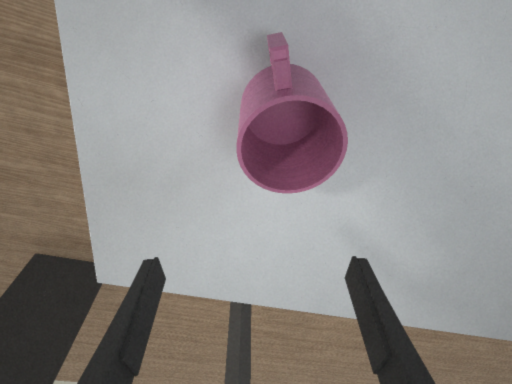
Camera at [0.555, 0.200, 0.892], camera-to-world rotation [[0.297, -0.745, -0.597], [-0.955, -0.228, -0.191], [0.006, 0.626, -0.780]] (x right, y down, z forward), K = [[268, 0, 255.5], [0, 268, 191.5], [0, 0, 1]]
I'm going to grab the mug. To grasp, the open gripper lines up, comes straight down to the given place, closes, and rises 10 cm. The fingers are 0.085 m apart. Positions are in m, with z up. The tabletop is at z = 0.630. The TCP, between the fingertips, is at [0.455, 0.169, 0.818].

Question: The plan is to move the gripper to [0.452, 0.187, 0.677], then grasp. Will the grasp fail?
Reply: No.
